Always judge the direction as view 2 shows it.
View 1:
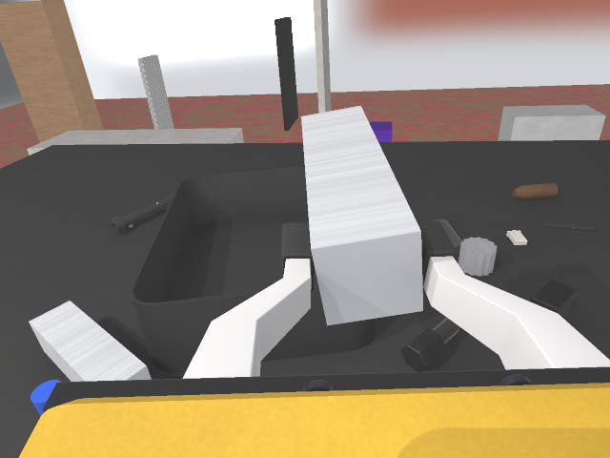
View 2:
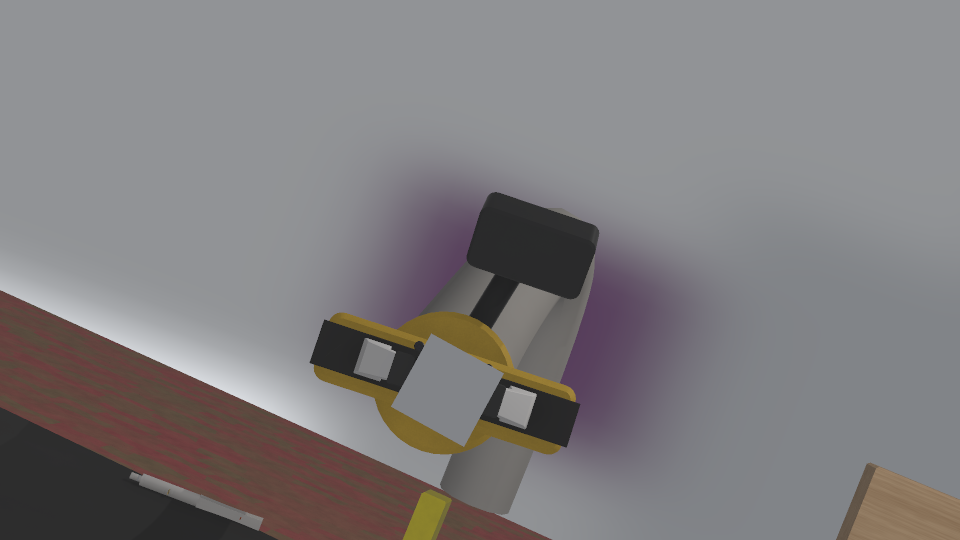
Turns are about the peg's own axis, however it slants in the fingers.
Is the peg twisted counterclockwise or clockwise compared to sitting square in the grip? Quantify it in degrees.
clockwise, 11 degrees

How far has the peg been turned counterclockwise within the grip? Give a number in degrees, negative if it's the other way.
-11
